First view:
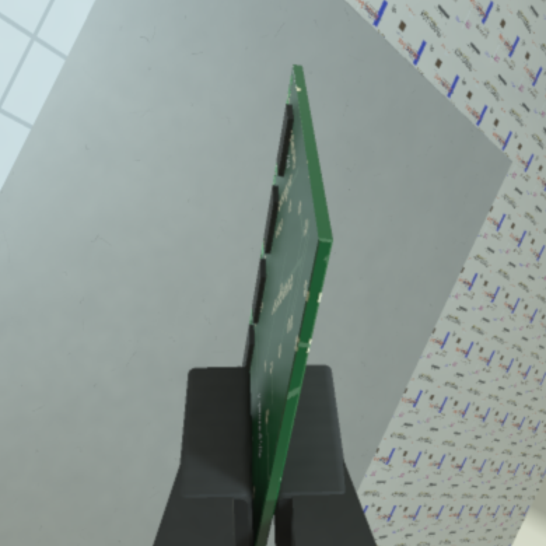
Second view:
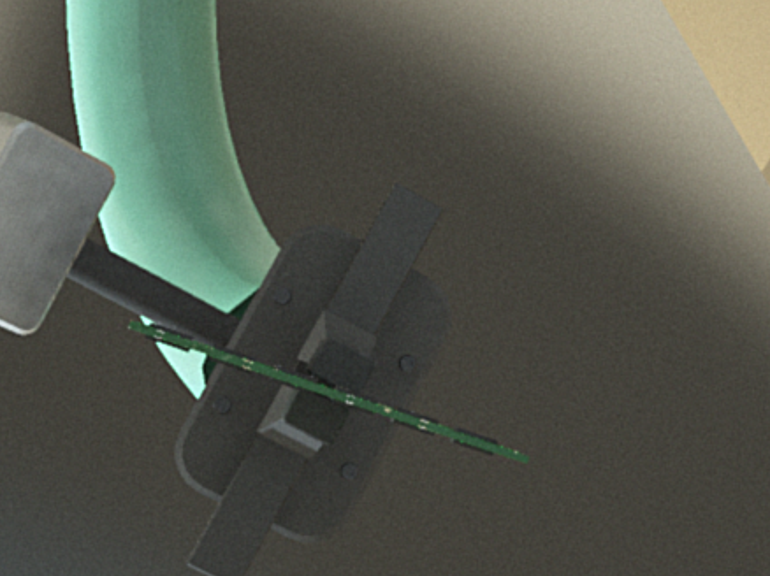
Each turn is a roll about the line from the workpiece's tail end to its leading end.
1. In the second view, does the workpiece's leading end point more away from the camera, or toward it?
toward
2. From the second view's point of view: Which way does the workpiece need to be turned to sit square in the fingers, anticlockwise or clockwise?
clockwise
